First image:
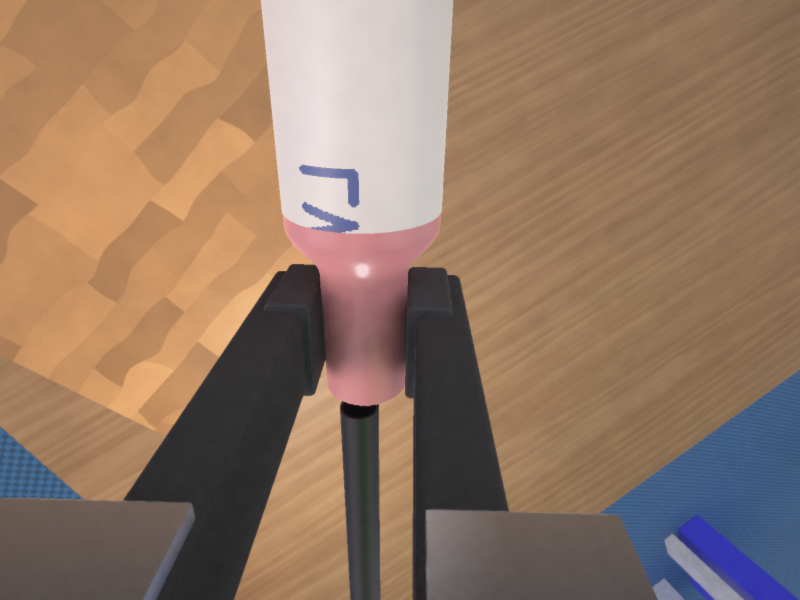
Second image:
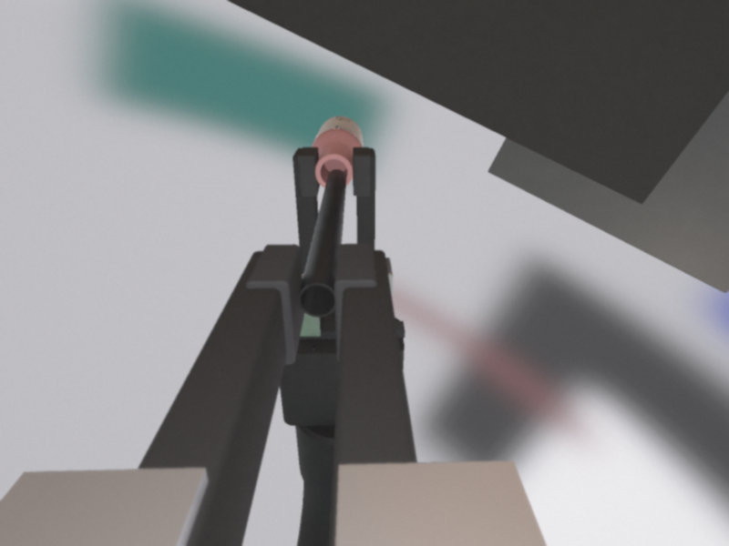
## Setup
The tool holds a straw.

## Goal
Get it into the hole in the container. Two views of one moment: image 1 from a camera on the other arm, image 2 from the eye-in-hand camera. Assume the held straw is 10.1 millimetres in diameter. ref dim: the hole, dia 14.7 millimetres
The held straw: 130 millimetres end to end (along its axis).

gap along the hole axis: 7.1 mm
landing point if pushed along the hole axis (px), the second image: (337, 175)
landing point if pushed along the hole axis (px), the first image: (358, 384)
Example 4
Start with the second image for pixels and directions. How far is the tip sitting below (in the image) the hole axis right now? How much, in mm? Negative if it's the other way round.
1.4
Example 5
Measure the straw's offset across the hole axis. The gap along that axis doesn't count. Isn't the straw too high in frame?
No
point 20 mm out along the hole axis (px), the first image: (367, 439)
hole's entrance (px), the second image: (333, 172)
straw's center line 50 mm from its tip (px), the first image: (363, 534)
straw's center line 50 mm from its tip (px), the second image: (332, 207)
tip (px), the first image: (359, 406)
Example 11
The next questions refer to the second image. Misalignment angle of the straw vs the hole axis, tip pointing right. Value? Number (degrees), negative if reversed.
0.0
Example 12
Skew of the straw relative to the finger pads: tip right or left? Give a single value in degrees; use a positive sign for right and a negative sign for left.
0.0
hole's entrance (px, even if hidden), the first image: (366, 380)
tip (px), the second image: (337, 178)
